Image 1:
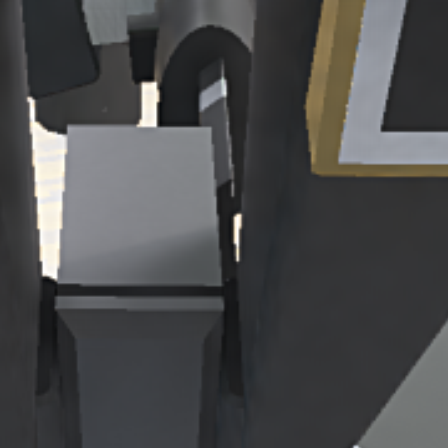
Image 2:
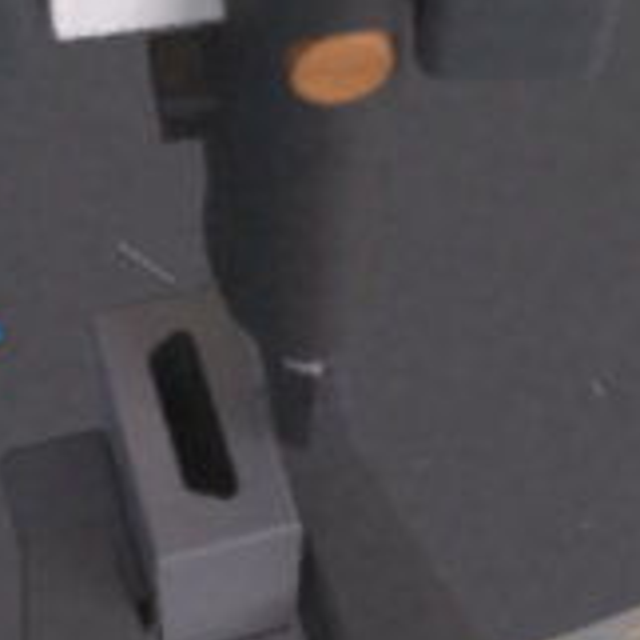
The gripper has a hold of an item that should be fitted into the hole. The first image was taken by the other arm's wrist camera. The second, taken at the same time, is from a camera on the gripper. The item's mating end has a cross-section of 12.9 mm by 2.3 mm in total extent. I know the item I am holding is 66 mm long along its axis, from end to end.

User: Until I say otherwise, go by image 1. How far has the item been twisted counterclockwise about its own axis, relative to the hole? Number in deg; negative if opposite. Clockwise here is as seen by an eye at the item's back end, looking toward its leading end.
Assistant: -6
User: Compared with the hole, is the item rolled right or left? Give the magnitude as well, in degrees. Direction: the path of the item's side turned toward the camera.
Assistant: Left, 6°
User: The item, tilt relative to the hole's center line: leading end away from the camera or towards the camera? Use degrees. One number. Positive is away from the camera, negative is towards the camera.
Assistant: 0
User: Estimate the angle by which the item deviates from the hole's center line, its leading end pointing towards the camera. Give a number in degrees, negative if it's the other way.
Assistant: 0
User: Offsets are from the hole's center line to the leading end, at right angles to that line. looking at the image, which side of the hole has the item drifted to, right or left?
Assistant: right
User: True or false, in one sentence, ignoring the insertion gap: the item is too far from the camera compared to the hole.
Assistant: True, it is too far from the camera.
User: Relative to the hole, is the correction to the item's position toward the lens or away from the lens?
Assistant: Toward the lens
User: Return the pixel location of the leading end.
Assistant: (222, 250)
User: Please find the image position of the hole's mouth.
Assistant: (139, 254)
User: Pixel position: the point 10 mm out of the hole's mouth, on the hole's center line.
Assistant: (139, 187)
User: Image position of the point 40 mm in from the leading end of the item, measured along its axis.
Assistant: (206, 26)
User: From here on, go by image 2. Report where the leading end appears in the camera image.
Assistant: (280, 379)
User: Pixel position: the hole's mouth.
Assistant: (190, 415)
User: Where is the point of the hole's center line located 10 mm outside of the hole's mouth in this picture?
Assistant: (187, 349)
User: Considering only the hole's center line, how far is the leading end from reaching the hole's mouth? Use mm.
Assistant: 1.3 mm
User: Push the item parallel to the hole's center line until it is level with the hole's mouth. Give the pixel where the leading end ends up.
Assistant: (280, 387)
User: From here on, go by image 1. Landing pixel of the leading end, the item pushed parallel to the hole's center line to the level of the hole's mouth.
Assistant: (223, 259)
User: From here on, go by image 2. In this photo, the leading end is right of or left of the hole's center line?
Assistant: Right
